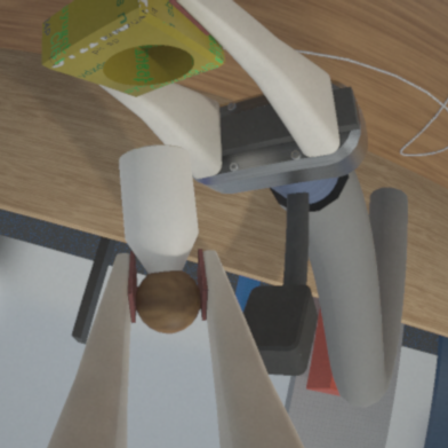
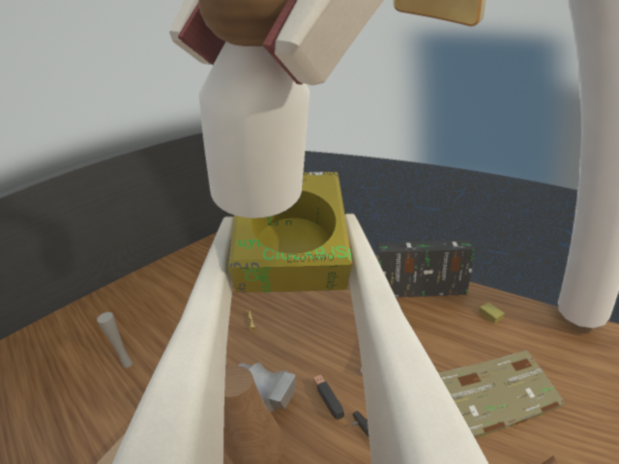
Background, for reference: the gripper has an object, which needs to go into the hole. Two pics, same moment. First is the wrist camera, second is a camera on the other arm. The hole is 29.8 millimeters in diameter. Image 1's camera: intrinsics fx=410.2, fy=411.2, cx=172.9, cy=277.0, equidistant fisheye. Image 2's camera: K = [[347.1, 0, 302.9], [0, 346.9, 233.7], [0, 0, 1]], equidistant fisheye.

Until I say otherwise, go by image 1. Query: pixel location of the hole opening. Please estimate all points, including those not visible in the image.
[148, 67]

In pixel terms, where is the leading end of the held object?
[154, 157]

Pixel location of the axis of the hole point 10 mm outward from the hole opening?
[151, 94]

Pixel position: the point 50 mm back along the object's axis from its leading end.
[168, 302]

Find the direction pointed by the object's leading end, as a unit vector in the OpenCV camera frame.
[-0.10, -0.99, 0.04]

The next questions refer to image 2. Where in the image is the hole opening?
[293, 219]

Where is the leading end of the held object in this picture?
[256, 187]

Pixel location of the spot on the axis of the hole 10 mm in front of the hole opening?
[293, 199]

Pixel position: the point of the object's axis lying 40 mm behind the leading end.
[254, 39]

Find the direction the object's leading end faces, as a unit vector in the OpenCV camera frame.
[-0.07, 0.68, 0.73]

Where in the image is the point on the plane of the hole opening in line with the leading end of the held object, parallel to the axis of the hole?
[263, 247]

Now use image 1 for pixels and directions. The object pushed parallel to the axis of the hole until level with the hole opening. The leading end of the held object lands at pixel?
[147, 86]

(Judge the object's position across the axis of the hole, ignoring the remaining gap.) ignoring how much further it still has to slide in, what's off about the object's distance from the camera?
it's too far

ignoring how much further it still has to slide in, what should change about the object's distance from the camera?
make it closer

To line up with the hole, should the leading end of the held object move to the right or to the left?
right

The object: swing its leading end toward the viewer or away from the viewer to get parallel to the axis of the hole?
toward

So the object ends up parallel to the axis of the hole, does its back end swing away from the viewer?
yes

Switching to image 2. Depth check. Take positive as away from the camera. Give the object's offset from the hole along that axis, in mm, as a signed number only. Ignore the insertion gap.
-11.6

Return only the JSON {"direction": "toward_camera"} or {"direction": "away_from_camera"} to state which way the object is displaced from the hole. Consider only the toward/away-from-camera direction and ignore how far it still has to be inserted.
{"direction": "toward_camera"}

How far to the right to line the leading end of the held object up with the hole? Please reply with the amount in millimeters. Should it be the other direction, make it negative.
10.7

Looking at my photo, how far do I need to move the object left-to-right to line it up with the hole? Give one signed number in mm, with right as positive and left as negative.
+10.7 mm
